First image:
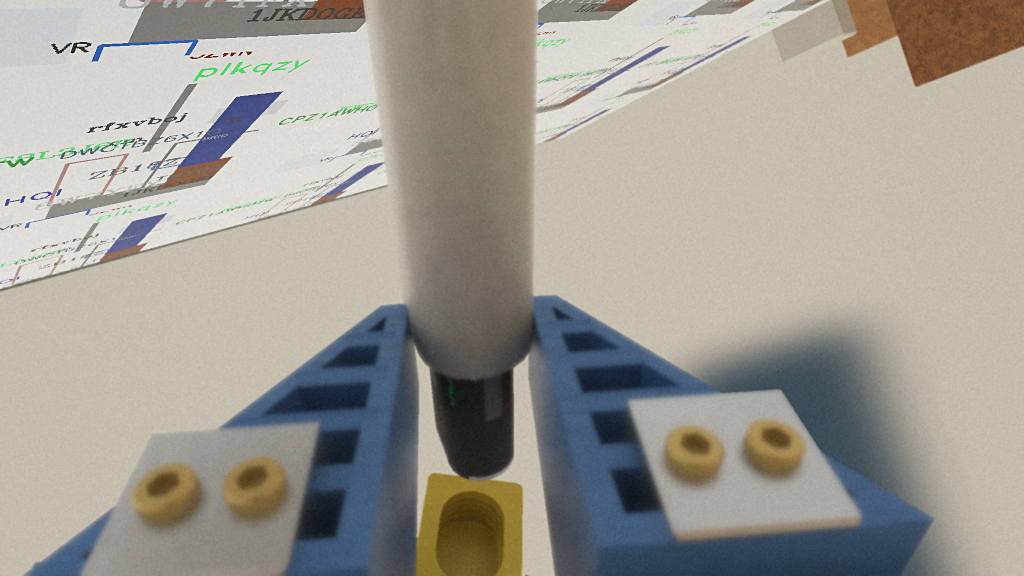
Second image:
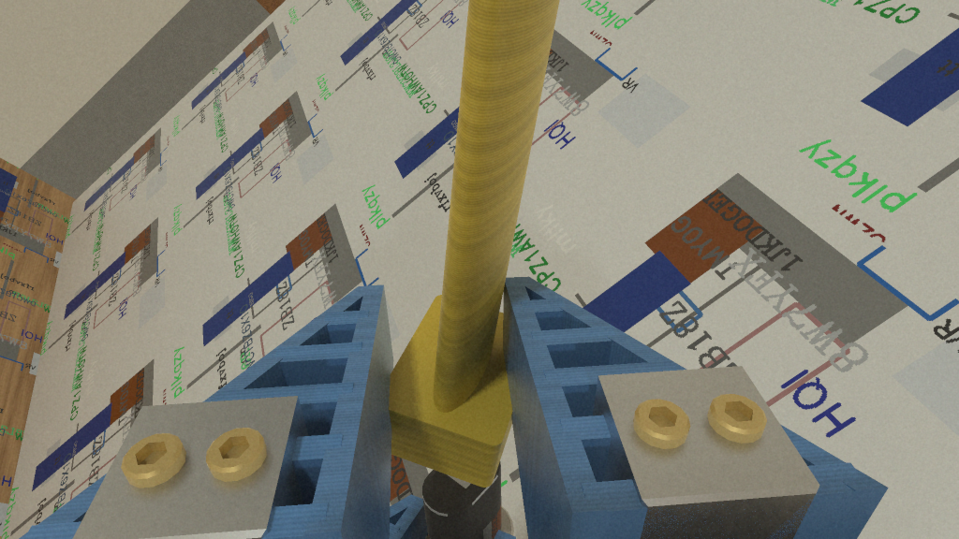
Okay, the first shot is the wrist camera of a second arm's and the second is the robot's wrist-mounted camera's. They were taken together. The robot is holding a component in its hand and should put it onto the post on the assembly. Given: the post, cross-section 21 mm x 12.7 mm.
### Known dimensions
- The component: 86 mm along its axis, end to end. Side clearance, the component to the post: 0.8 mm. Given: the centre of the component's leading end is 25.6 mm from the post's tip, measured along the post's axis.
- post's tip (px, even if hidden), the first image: [474, 444]
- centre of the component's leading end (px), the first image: [471, 534]
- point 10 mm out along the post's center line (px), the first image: [476, 477]
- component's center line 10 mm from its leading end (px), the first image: [466, 561]
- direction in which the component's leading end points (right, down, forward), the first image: [0.14, -0.83, -0.54]
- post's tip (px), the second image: [461, 470]
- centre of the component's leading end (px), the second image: [458, 404]
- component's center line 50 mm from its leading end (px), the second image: [489, 192]
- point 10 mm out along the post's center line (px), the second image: [459, 442]
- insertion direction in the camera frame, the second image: [0.04, 0.82, 0.57]
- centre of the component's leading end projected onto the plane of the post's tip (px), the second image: [464, 481]
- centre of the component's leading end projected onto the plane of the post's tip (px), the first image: [465, 455]
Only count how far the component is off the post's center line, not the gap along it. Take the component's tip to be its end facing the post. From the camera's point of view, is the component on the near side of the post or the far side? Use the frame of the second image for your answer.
The near side.
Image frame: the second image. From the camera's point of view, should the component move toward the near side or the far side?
Toward the far side.
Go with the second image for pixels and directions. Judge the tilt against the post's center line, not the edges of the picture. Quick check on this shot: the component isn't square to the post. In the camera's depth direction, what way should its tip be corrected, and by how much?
Toward the camera, 5°
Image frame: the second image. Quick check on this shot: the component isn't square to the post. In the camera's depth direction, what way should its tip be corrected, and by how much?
Toward the camera, 5°
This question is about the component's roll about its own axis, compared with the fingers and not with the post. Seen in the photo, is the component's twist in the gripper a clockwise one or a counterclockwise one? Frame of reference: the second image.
It's a clockwise twist.
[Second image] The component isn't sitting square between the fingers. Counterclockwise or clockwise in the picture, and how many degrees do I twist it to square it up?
Counterclockwise, 23°
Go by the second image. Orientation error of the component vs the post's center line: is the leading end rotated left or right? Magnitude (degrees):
left, 8 degrees
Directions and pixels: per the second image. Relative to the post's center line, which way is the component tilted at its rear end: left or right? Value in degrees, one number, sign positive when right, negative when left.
8
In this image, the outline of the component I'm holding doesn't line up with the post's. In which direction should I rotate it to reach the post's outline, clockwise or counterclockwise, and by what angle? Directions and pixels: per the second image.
Clockwise, 22°.
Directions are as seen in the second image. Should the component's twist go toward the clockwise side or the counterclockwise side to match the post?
clockwise
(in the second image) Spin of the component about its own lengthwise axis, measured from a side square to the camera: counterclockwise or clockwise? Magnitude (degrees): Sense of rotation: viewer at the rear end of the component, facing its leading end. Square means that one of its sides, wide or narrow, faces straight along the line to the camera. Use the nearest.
clockwise, 12 degrees
